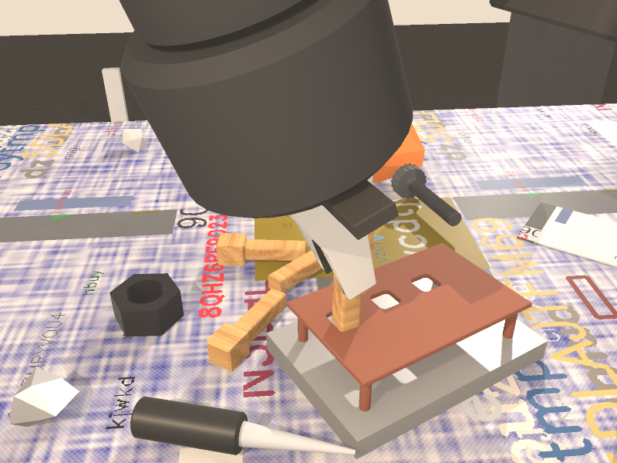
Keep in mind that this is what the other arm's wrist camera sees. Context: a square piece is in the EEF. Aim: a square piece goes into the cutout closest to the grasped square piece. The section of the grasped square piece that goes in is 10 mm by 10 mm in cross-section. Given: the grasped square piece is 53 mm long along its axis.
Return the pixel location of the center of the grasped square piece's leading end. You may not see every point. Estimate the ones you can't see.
(345, 322)
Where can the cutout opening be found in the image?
(341, 317)
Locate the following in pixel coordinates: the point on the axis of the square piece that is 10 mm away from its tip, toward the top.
(346, 305)
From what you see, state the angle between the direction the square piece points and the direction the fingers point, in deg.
19
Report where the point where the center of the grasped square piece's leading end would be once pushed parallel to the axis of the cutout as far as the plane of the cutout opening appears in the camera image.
(345, 323)
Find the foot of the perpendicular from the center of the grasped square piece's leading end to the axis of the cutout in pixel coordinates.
(341, 316)
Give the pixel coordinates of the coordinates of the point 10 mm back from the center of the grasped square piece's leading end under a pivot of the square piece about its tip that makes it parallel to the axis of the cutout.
(346, 305)
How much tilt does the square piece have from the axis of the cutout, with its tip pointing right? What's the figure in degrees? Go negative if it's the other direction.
-1
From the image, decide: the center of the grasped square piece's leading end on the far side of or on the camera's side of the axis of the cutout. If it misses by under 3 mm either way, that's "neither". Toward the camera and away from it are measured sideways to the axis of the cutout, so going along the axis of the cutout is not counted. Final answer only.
camera's side
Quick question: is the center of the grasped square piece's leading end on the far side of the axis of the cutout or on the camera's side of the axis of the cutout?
camera's side
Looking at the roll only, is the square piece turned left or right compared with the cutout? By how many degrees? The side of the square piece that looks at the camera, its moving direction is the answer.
6° left
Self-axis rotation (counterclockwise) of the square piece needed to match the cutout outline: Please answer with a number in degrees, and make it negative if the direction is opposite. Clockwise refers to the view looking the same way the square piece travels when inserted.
6
